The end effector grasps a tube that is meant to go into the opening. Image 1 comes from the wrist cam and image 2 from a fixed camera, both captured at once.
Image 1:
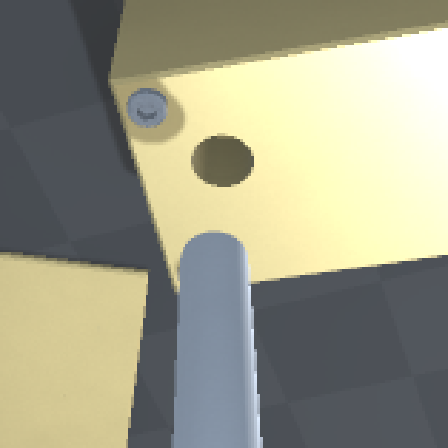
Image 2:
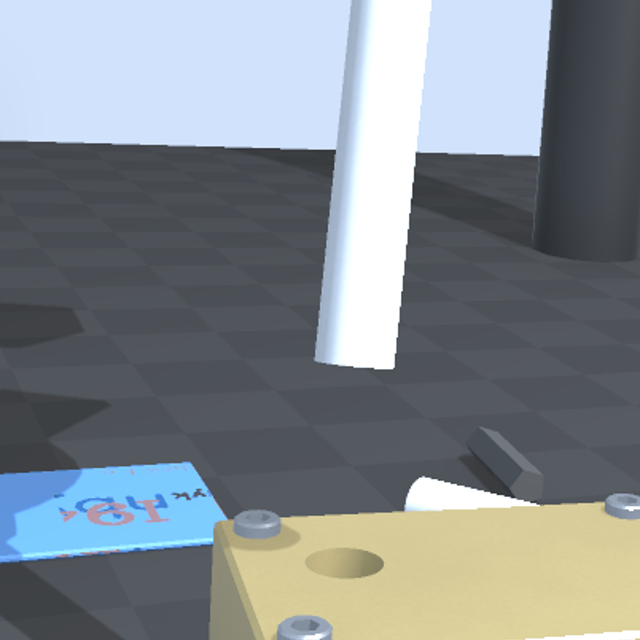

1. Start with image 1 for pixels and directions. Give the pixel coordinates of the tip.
(214, 261)

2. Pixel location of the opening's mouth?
(222, 161)

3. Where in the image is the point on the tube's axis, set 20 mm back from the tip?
(215, 324)

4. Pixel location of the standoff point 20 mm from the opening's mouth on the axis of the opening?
(218, 229)

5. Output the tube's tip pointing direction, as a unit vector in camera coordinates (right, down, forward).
[0.00, -0.49, 0.87]

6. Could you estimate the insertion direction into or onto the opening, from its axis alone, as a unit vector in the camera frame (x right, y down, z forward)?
[0.04, -0.66, 0.75]

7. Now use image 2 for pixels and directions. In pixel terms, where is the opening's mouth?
(344, 562)

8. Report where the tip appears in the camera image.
(354, 364)

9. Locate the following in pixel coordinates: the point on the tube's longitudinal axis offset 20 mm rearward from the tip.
(369, 220)

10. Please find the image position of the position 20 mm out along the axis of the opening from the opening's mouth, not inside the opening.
(353, 428)

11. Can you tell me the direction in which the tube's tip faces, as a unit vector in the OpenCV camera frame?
[-0.10, 0.99, 0.01]

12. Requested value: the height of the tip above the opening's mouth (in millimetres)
29.2

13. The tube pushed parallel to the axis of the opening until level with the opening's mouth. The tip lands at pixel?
(342, 561)

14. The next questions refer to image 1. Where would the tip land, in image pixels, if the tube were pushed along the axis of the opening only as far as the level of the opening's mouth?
(220, 158)

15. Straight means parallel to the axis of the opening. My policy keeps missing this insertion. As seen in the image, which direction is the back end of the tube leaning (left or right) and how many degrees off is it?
Right, 2 degrees

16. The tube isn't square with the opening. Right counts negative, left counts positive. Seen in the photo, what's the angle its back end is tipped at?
-2°

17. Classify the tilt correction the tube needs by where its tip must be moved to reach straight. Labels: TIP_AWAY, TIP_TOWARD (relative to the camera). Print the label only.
TIP_TOWARD

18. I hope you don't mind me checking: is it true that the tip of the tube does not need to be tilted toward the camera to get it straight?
No

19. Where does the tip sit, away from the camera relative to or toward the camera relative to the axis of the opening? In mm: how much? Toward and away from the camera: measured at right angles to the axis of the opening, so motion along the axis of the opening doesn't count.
0.6 mm toward

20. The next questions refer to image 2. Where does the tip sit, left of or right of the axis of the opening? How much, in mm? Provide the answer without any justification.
0.4 mm left

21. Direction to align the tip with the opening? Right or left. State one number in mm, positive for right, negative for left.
0.4
